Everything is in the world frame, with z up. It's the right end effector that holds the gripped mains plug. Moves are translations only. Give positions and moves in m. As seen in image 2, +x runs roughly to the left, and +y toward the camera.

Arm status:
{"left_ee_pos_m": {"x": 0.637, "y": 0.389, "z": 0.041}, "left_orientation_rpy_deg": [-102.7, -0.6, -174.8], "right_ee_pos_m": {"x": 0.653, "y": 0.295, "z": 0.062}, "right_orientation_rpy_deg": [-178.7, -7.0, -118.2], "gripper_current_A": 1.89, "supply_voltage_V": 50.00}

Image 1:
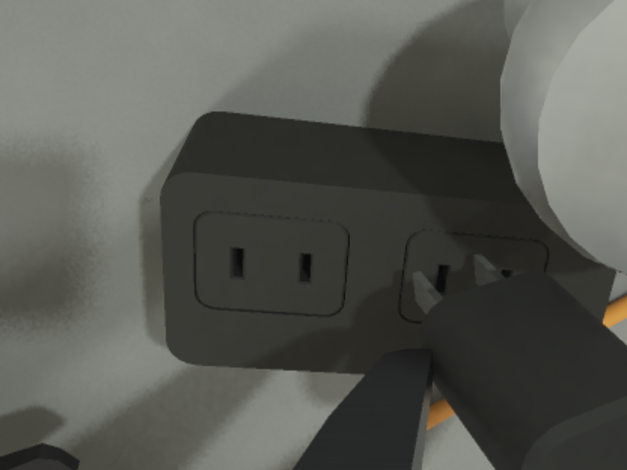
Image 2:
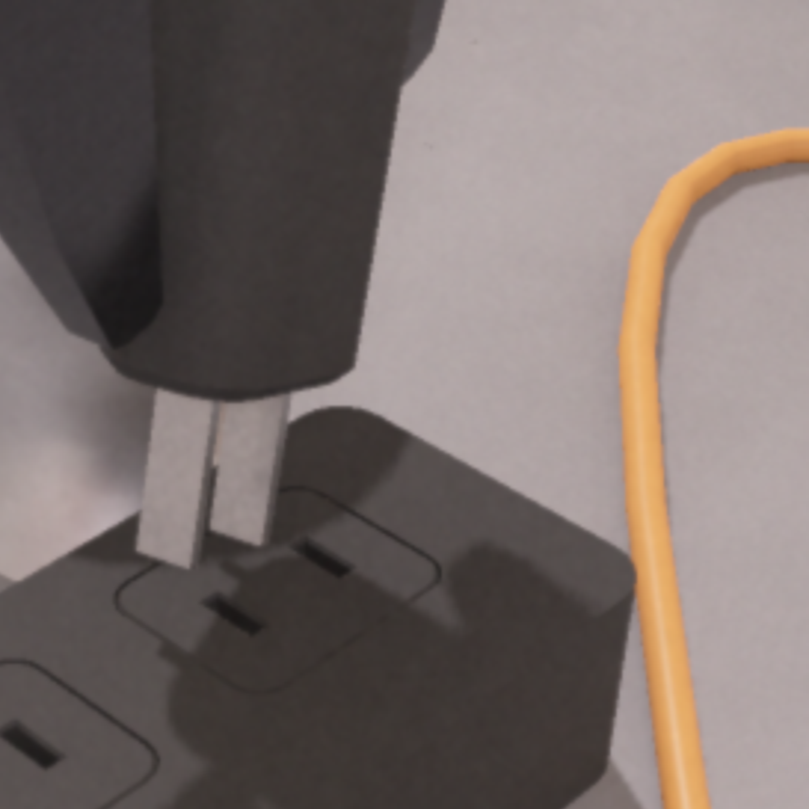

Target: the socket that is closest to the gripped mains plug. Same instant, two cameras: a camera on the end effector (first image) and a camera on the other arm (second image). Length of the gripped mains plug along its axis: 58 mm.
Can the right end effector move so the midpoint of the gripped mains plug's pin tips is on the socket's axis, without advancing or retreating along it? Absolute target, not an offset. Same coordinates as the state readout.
{"x": 0.646, "y": 0.293, "z": 0.062}
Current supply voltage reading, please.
50.00 V
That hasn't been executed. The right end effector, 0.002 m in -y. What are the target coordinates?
{"x": 0.653, "y": 0.293, "z": 0.062}
